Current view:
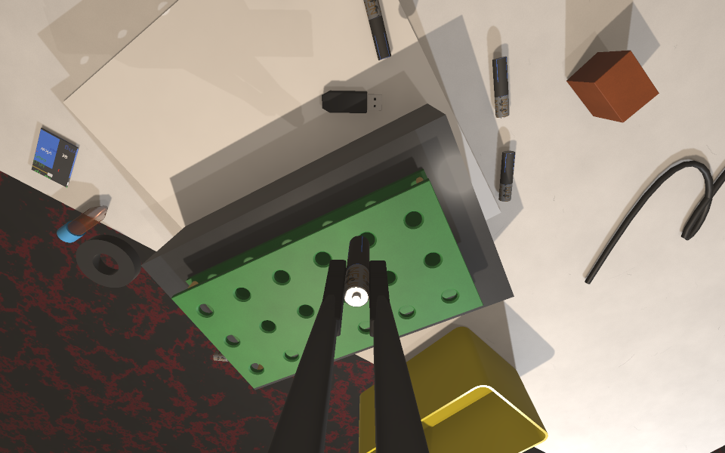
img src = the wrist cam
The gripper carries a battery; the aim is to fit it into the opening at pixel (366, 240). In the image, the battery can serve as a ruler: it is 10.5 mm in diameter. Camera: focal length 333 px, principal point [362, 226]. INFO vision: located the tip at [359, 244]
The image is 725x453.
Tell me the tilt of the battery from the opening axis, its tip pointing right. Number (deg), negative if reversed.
0
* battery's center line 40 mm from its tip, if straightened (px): [357, 291]

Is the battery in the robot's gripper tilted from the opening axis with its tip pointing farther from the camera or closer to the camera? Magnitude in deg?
0 degrees
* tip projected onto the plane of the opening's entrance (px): [360, 211]

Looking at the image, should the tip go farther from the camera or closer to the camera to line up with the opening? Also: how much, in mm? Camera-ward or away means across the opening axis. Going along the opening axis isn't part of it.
farther, 21 mm

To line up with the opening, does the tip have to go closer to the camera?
no
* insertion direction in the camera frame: [0.01, -0.43, 0.90]
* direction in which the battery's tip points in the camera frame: [0.02, -0.43, 0.90]

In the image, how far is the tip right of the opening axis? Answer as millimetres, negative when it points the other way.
-4
